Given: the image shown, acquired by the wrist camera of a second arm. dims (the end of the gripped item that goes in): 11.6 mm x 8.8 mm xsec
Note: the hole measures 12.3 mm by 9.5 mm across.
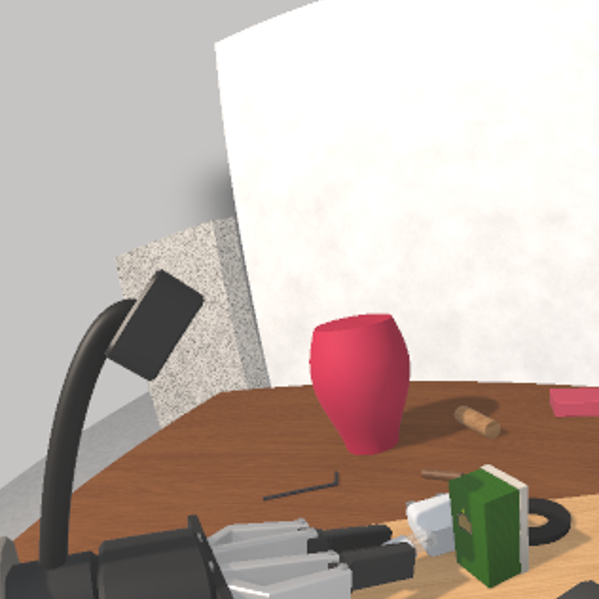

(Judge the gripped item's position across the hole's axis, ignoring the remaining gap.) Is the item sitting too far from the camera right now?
Yes
